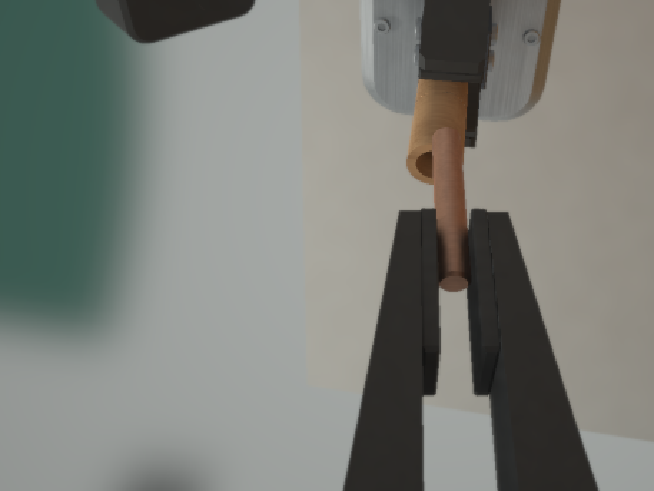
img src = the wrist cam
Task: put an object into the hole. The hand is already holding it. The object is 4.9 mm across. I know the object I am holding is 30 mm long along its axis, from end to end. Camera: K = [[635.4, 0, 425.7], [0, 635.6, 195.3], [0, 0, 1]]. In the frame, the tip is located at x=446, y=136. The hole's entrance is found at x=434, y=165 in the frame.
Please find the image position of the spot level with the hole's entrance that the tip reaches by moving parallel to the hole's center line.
x=446, y=132
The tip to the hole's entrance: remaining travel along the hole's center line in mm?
1.1 mm
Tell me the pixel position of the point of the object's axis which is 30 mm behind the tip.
x=454, y=282
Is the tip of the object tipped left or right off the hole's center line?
left
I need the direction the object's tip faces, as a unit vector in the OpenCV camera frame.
[-0.01, -0.73, 0.68]
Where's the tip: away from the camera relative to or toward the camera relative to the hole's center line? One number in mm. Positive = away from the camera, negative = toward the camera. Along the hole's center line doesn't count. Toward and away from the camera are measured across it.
-8.0
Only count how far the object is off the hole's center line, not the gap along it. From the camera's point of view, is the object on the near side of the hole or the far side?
The near side.
